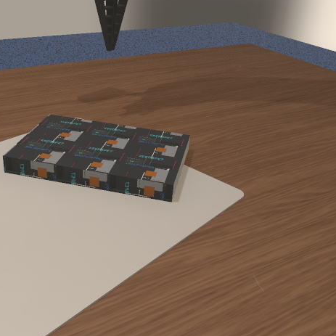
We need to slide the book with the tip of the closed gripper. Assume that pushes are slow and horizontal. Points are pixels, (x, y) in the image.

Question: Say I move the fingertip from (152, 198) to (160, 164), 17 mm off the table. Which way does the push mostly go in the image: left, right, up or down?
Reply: up

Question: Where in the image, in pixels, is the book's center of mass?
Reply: (102, 152)

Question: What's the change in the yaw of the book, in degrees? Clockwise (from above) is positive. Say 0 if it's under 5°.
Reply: -22
